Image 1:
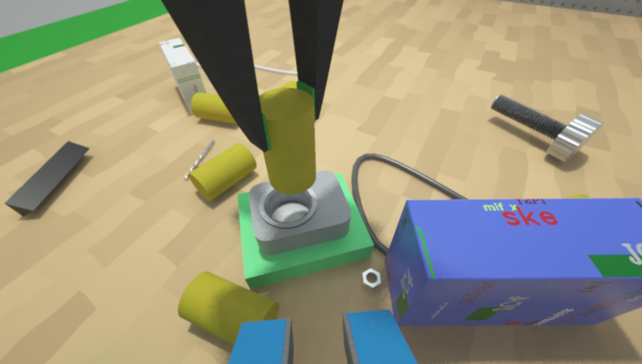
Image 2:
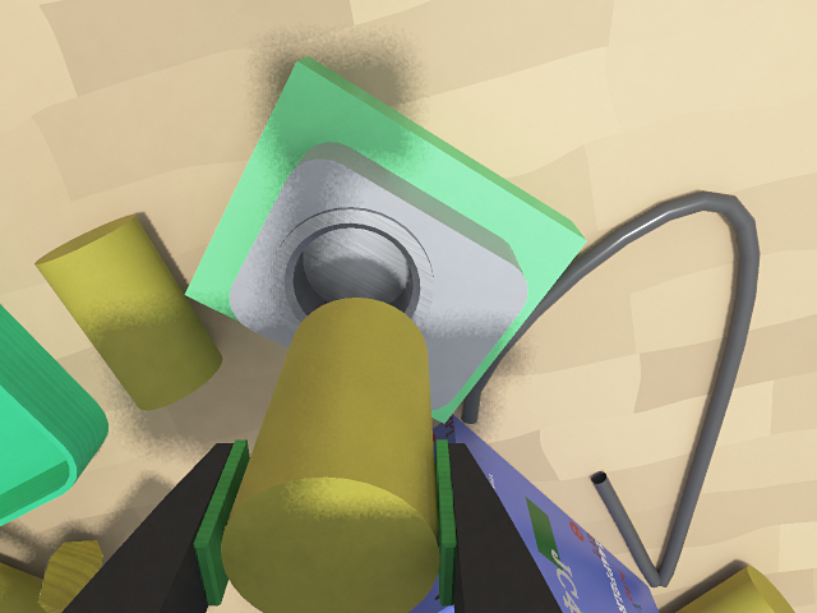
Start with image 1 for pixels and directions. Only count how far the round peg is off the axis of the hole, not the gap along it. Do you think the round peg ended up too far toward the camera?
Yes

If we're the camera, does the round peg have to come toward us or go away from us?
away from us

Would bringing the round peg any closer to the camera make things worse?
Yes

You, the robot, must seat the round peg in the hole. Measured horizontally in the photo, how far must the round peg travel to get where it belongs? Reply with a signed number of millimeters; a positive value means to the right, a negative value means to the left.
-5.9 mm

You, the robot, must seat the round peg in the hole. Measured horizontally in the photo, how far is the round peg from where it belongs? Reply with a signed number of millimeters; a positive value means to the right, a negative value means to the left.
+5.9 mm
